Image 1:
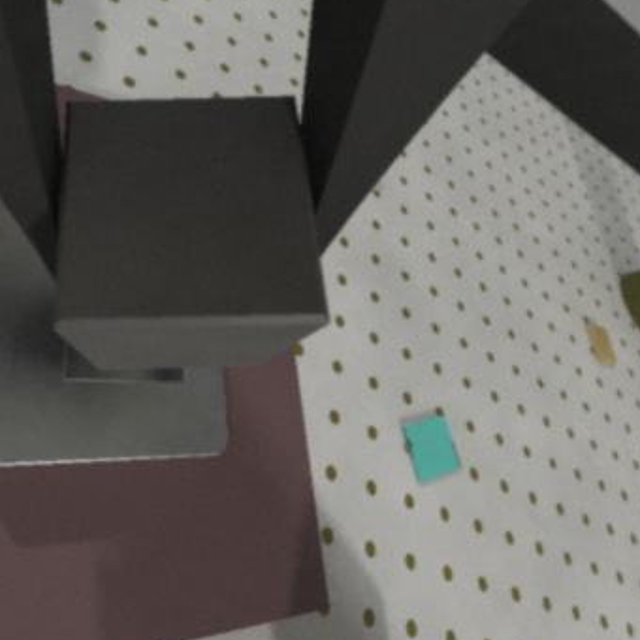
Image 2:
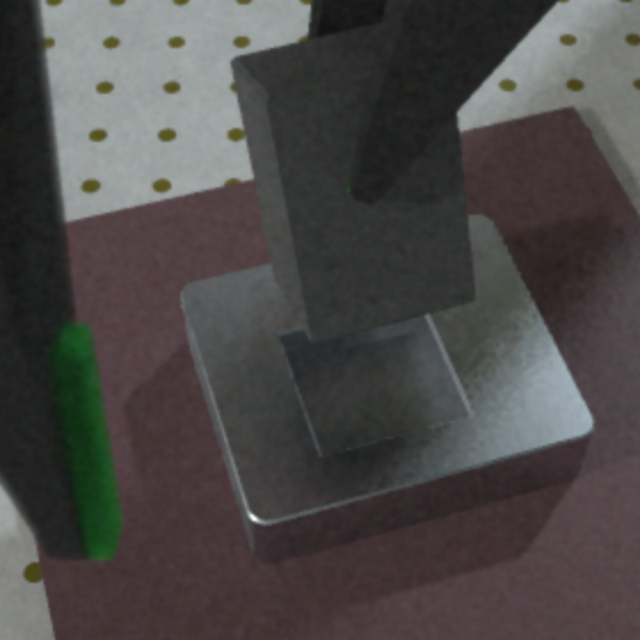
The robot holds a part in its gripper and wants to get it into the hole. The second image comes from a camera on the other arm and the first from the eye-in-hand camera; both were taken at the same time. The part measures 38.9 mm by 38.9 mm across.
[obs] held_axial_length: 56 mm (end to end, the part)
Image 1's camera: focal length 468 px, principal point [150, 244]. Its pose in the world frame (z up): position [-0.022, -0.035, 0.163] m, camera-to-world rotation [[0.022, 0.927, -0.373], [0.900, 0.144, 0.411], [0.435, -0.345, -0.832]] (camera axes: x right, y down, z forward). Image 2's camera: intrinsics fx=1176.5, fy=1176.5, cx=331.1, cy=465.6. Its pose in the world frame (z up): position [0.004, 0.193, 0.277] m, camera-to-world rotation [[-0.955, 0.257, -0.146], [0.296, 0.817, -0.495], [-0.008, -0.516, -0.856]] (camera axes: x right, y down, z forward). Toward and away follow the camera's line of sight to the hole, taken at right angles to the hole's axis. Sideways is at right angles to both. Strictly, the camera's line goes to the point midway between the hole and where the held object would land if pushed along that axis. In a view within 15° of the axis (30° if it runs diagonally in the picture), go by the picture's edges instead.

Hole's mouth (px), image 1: [129, 316]
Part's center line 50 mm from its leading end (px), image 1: [184, 214]
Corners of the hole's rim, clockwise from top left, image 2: [279, 333], [418, 298], [469, 413], [322, 453]
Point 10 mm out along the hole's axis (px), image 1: [142, 309]
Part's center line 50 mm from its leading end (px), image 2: [338, 83]
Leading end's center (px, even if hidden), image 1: [174, 292]
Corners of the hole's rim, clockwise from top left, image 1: [72, 250], [179, 266], [185, 381], [66, 377]
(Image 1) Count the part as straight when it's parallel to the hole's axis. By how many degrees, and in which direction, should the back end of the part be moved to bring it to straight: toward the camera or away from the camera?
24°, away from the camera
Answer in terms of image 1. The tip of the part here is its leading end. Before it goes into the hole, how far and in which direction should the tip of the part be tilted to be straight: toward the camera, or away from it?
24° toward the camera
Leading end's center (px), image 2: [371, 292]
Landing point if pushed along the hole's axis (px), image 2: [368, 371]
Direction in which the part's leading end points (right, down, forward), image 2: [0.16, 0.82, 0.54]
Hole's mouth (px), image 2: [372, 372]
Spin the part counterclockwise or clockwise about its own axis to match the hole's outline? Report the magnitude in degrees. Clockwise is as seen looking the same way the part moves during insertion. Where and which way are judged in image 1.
0 deg
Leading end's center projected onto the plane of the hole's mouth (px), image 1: [127, 318]
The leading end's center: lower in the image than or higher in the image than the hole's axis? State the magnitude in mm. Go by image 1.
Lower, 0.4 mm
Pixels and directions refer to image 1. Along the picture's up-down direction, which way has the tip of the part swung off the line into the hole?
Downward
